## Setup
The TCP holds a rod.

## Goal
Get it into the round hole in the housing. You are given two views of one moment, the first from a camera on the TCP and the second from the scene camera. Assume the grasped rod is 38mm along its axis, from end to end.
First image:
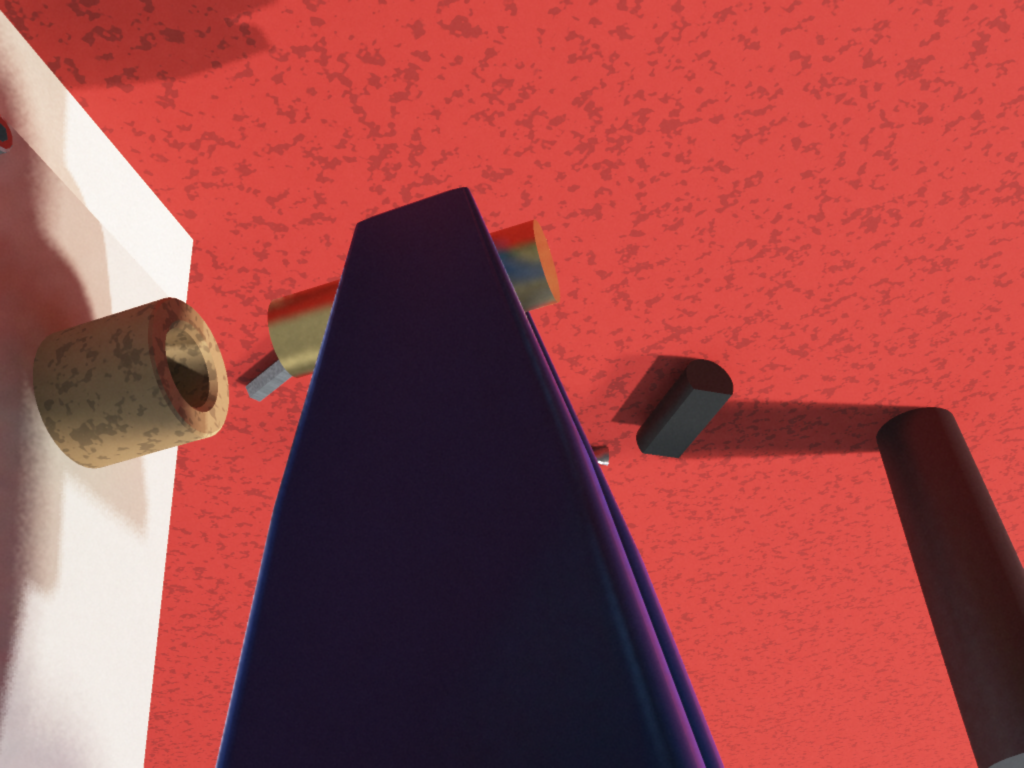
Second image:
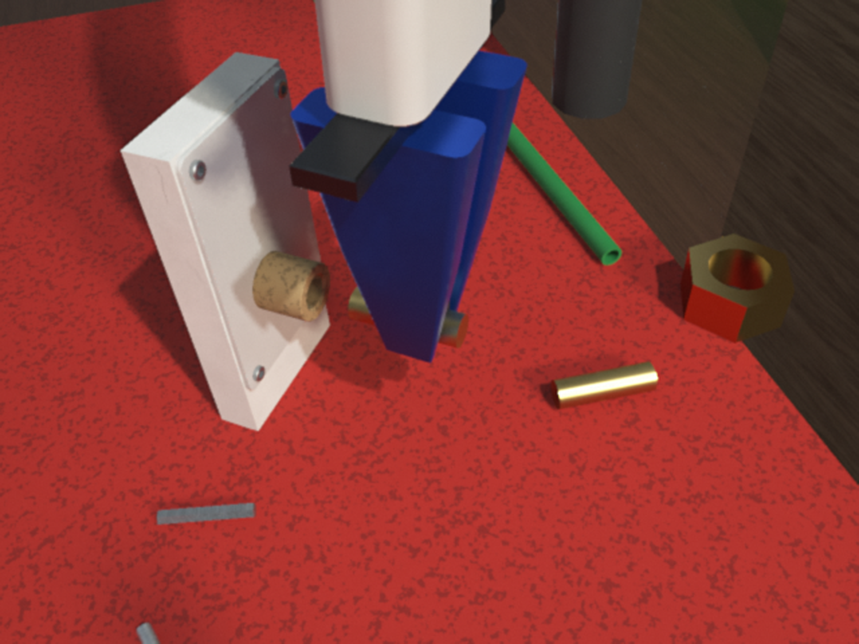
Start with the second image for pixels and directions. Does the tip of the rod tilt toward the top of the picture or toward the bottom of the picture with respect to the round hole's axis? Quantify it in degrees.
0°

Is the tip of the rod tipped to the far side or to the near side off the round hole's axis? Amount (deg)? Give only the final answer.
0°
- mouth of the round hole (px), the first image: (192, 366)
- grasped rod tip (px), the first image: (287, 338)
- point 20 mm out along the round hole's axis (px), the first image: (321, 327)
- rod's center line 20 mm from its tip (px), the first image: (422, 298)
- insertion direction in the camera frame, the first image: [-0.94, 0.26, 0.20]
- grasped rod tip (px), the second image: (355, 302)
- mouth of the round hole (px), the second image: (316, 292)
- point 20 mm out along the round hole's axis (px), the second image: (370, 306)
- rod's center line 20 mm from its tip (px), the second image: (411, 317)
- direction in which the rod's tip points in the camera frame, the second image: [-0.93, -0.25, 0.28]
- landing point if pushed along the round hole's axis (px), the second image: (316, 292)
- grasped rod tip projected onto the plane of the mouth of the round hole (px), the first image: (192, 366)
